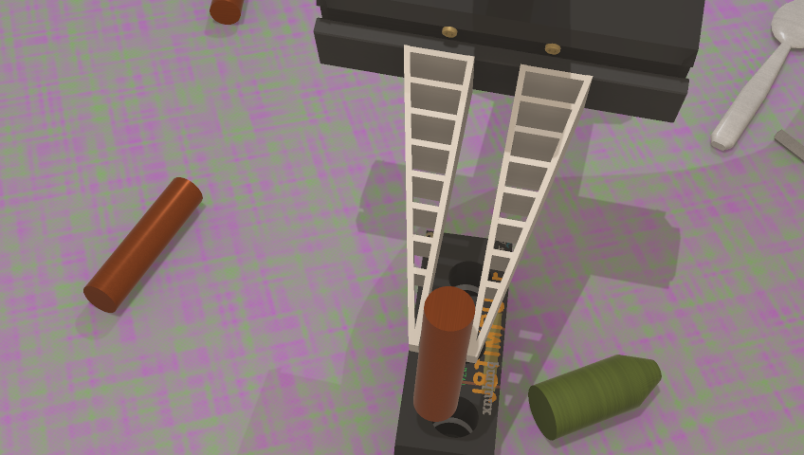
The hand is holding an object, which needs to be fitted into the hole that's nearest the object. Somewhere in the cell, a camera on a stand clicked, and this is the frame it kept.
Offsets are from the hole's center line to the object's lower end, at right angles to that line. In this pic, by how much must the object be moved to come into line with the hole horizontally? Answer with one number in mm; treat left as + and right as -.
-7.3 mm
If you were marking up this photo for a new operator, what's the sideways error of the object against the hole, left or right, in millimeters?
Left, 7.3 mm
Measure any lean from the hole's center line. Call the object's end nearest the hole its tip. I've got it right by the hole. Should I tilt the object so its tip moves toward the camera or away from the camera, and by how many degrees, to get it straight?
Tip toward the camera, 6.4°
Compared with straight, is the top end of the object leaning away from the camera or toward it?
Toward
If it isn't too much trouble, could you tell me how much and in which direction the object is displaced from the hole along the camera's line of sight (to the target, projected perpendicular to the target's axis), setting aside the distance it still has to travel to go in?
3.2 mm toward the camera
